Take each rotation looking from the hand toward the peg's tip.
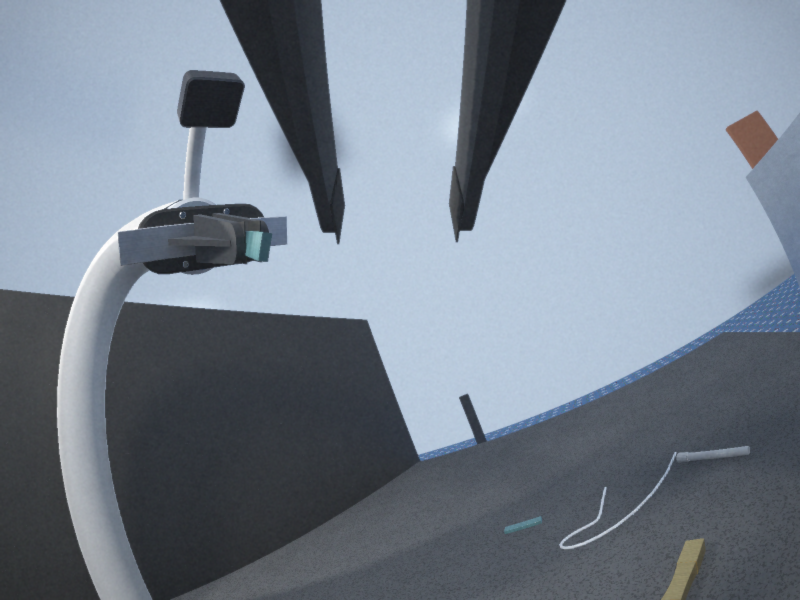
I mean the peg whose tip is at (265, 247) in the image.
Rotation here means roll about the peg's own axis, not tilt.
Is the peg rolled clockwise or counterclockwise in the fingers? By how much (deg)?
Counterclockwise, 11.8°

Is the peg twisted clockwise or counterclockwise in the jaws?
Counterclockwise
